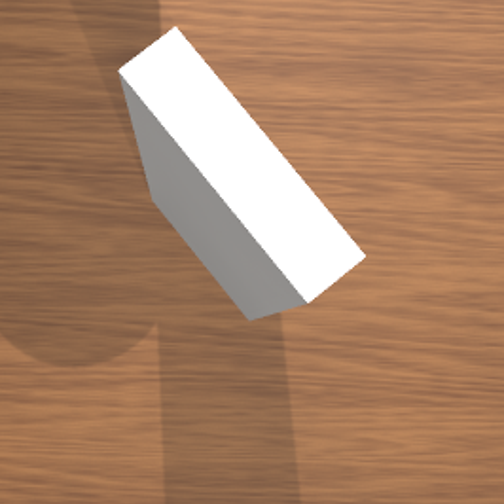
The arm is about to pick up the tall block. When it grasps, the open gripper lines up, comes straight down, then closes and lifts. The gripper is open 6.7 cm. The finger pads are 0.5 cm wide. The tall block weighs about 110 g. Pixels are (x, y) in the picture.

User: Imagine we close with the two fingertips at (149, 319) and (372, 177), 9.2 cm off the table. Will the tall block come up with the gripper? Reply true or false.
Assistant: true
